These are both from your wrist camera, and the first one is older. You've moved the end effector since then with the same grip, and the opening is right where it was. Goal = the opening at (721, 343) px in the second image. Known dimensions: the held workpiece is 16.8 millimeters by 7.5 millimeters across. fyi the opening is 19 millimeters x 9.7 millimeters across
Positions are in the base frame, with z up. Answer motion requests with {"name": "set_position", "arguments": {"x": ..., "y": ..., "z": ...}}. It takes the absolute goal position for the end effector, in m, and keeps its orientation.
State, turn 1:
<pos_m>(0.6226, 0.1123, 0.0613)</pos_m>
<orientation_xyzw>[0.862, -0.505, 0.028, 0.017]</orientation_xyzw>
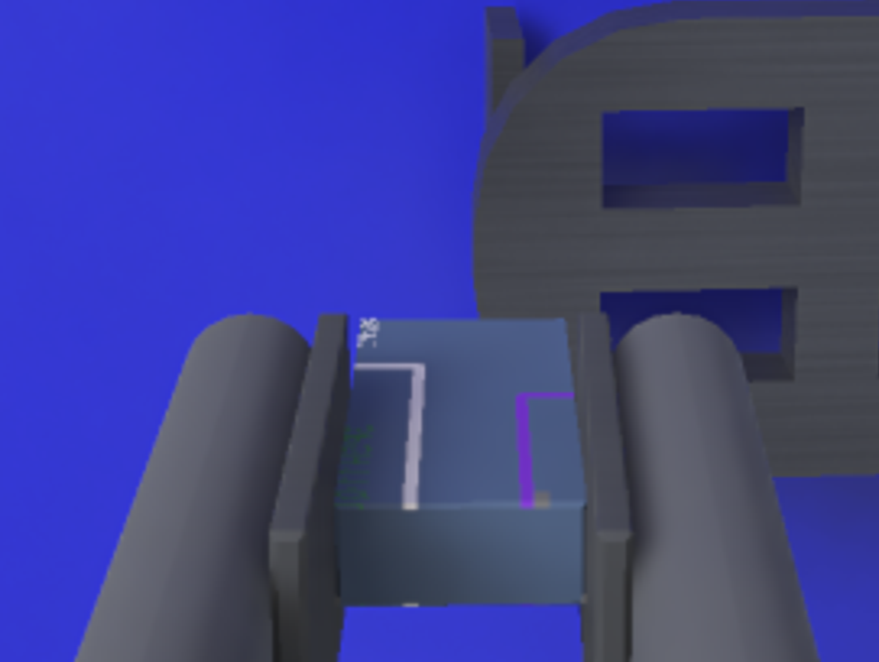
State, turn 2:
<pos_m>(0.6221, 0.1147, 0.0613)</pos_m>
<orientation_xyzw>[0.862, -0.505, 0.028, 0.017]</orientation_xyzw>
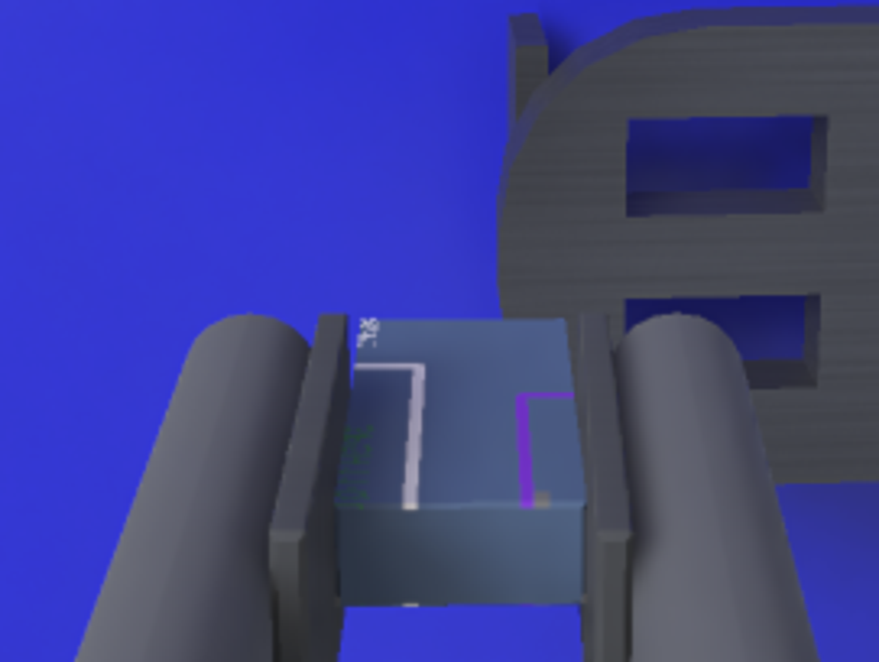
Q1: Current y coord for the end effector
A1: 0.1147
